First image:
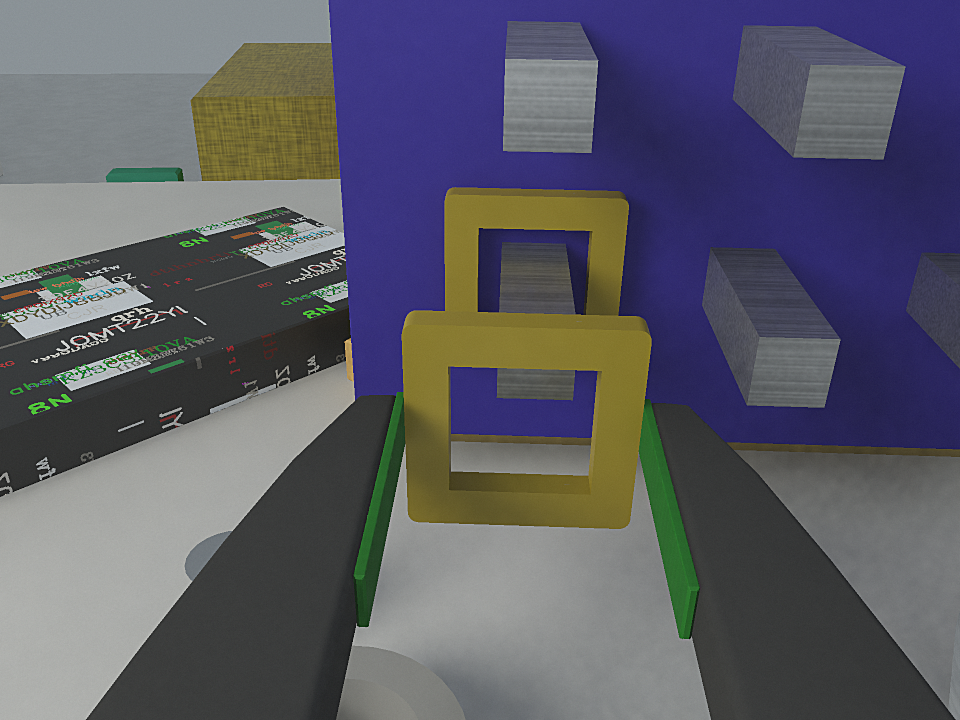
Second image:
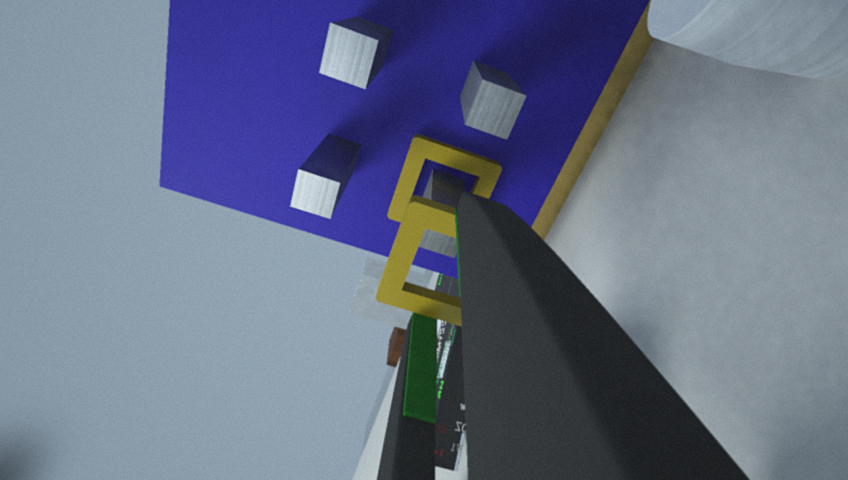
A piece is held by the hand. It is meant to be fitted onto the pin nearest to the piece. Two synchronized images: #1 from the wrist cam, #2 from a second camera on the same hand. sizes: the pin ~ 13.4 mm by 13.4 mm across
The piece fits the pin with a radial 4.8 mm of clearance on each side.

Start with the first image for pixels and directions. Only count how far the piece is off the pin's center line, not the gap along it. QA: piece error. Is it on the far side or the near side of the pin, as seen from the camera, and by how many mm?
Far side, 2.7 mm
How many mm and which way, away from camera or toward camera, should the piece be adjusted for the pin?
2.7 mm toward the camera.
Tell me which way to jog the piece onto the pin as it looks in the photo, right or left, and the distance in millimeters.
Right, 2.6 millimeters
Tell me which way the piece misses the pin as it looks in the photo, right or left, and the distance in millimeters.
Left, 2.6 millimeters
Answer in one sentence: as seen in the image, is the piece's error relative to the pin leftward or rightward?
Its error is leftward.
